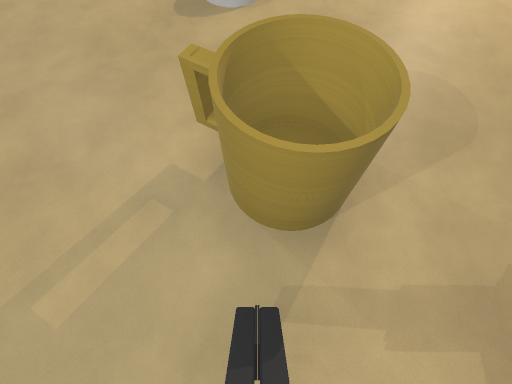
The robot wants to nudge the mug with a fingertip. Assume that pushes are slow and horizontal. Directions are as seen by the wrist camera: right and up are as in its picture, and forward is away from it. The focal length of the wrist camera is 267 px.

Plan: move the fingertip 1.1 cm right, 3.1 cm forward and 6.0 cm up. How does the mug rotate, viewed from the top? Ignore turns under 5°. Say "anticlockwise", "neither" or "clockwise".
neither

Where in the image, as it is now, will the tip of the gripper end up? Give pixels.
(275, 197)

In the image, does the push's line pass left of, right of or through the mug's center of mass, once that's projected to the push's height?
Through it

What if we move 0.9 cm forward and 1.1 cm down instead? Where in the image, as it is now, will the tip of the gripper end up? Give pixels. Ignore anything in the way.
(256, 331)
